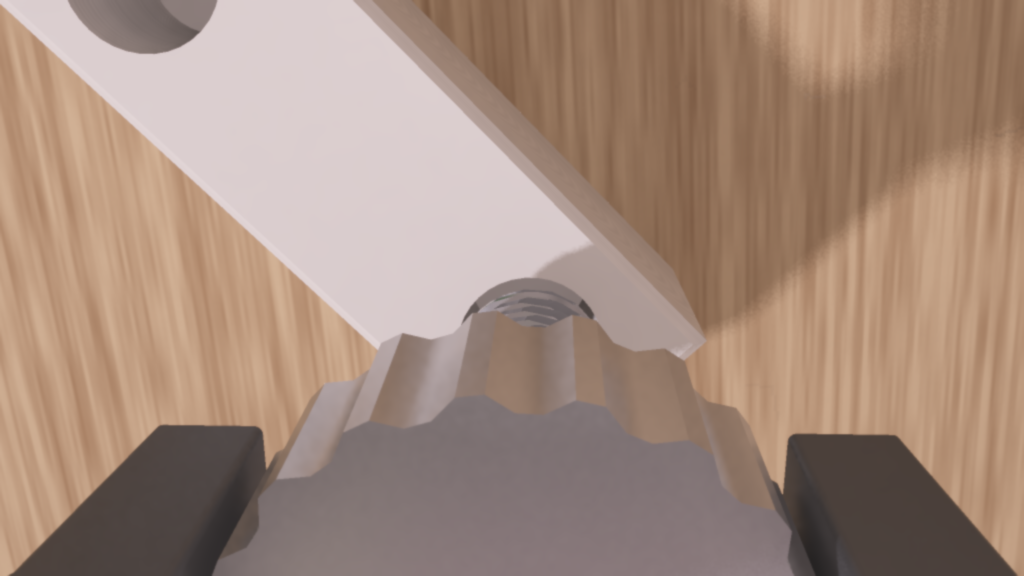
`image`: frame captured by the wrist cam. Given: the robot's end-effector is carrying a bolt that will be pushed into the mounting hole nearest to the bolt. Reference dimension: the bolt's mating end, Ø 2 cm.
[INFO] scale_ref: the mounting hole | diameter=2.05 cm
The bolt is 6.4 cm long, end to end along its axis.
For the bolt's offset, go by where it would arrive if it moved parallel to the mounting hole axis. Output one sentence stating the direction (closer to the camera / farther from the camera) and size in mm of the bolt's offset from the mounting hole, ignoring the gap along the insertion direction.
The bolt is 1.3 mm closer to the camera.
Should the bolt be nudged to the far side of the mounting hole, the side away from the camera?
Yes
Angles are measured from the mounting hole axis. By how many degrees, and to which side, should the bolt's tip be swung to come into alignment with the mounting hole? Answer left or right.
1.8 degrees, left
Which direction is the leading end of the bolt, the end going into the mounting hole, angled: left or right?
right
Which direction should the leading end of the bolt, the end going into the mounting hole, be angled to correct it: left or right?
left
